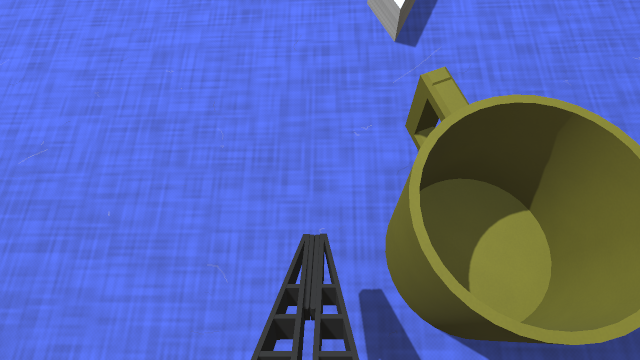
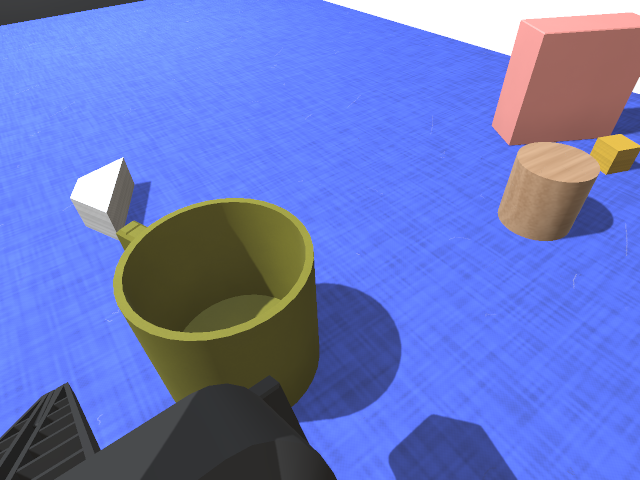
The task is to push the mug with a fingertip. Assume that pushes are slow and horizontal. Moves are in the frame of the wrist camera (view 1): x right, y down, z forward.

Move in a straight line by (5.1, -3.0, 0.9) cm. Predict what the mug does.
It slides, and turns clockwise by about 10° (seen from above).

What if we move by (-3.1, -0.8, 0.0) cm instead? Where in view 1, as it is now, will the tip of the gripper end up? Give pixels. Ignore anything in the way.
(236, 220)

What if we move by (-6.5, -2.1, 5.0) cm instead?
(192, 185)

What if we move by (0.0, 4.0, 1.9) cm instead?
(315, 324)

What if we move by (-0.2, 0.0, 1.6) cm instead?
(311, 234)
